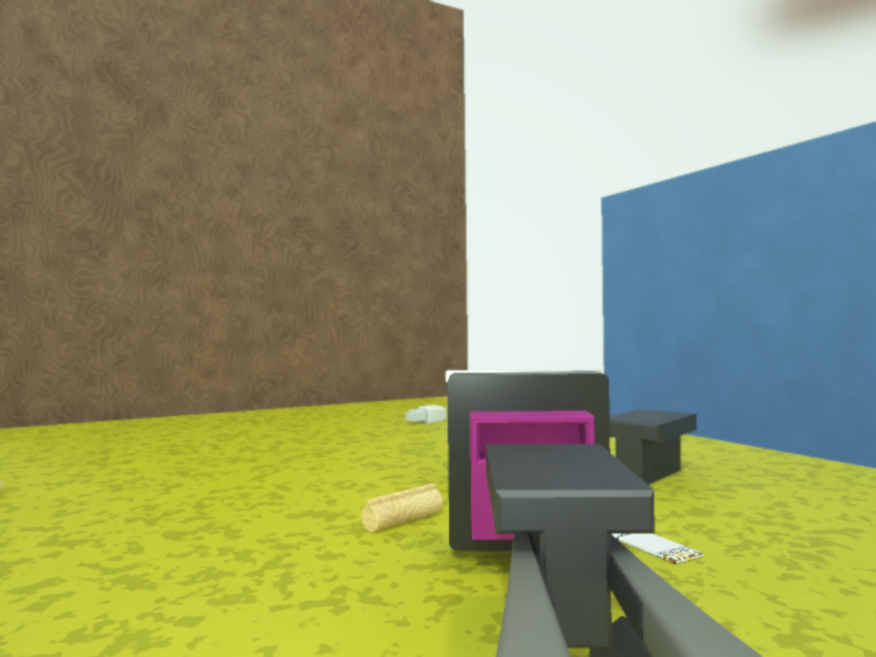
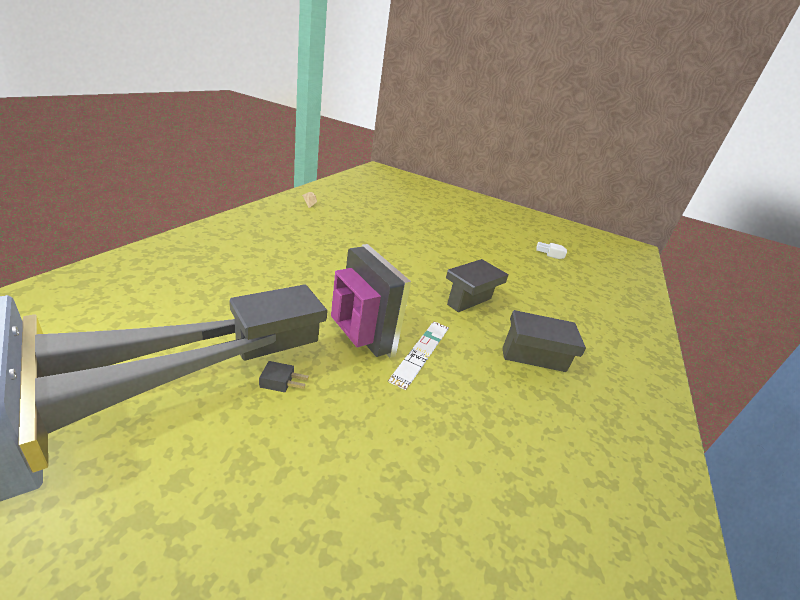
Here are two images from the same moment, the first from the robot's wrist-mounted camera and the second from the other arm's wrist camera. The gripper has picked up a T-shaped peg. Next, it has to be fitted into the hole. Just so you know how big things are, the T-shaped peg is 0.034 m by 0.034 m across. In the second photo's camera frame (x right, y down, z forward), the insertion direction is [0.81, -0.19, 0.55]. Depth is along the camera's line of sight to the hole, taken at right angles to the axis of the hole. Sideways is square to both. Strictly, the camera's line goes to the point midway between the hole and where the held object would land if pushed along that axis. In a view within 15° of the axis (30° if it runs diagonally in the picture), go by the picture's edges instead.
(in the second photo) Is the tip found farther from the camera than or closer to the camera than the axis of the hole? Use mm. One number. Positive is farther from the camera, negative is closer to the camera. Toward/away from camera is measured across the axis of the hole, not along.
0.2
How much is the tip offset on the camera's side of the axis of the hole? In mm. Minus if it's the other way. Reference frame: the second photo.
-0.2
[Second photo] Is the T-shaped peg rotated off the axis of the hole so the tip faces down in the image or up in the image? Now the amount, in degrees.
0 deg
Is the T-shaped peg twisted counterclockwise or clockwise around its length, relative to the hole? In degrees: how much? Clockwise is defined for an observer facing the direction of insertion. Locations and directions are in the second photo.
0 deg
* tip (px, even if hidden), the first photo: x=542, y=499
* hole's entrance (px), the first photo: x=533, y=478
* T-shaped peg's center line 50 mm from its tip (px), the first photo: x=573, y=564
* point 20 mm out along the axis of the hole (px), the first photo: x=540, y=494
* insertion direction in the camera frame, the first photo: [0.03, 0.01, 1.00]
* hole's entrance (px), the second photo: x=345, y=308
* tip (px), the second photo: x=315, y=316
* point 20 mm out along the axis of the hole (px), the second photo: x=320, y=314
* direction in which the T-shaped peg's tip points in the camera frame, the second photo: [0.81, -0.19, 0.55]
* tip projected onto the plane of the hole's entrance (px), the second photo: x=345, y=309
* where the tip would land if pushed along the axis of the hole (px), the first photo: x=533, y=479
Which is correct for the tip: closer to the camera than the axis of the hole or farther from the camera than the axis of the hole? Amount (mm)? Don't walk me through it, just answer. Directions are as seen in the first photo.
farther, 0.4 mm
